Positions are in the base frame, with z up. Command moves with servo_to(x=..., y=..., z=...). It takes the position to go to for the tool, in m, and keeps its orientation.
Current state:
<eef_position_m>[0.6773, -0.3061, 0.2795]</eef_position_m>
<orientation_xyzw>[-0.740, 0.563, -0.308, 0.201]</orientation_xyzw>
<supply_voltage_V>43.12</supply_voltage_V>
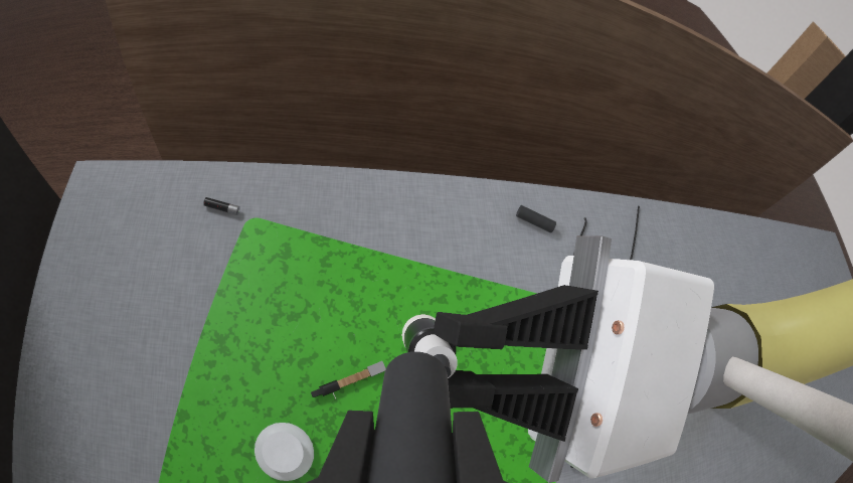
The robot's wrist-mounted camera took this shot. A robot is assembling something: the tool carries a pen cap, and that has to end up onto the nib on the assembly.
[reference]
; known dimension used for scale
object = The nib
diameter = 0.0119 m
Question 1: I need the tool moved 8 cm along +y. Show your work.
Now at [0.6773, -0.3061, 0.2795]
Move by [0.0000, 0.0800, 0.0000]
x: 0.6773 + 0.0000 = 0.6773
y: -0.3061 + 0.0800 = -0.2261
z: 0.2795 + 0.0000 = 0.2795
So: servo_to(x=0.6773, y=-0.2261, z=0.2795)
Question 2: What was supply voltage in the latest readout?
43.12 V
